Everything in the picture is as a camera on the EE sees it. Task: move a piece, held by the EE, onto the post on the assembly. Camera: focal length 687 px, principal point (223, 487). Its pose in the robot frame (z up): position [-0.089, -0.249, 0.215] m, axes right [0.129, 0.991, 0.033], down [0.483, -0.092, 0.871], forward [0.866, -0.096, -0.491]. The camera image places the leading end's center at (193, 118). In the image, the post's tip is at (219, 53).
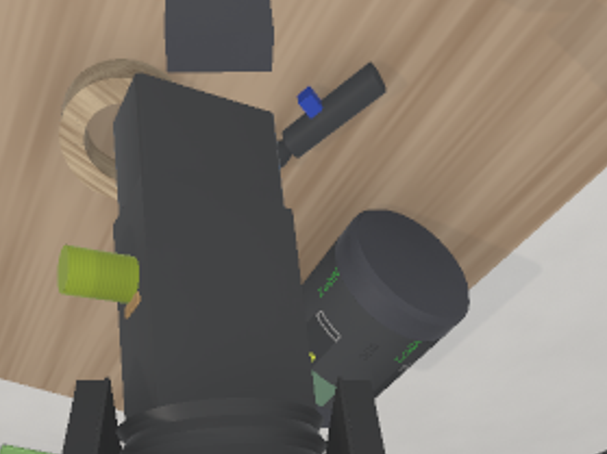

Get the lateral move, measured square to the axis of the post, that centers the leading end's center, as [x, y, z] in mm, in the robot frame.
[-1.2, 4.8, 0.0]

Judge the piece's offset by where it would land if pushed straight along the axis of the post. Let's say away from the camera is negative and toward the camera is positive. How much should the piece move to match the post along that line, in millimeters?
+1.8 mm

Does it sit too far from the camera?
Yes.

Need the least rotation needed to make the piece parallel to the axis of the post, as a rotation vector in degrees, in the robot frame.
[1, -18, 0]

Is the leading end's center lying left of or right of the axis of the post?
left

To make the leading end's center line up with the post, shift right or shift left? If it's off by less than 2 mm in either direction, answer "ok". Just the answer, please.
right

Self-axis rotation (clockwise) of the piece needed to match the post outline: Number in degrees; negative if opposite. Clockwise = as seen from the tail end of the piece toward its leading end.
-25

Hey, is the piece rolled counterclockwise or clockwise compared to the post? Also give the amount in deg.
25° clockwise

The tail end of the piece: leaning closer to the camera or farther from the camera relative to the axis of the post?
farther

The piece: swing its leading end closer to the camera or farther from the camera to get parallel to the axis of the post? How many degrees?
18° farther

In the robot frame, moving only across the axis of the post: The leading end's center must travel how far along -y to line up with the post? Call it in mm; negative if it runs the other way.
-4.8

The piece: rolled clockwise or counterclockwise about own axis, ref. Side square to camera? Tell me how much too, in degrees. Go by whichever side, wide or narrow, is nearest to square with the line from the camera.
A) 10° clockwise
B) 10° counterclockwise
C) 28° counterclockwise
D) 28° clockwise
D

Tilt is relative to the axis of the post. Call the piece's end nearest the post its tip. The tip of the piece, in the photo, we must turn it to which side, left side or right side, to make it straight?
right

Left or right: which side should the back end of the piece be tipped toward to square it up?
Left

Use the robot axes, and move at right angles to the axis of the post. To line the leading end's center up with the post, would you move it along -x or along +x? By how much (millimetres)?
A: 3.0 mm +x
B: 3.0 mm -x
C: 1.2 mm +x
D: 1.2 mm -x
D

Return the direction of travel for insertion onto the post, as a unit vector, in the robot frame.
[0.00, 0.00, -1.00]

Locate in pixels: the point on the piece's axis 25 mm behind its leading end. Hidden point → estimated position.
(206, 261)

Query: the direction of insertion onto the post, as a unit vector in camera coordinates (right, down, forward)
[-0.03, -0.87, 0.49]

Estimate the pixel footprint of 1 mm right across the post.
6.0

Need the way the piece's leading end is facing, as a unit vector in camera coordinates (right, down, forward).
[-0.09, -0.98, 0.20]

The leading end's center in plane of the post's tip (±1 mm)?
no

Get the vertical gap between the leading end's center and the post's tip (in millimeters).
14.8

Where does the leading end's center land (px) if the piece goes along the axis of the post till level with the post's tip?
(192, 65)

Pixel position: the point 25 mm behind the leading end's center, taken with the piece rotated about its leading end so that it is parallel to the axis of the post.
(195, 225)
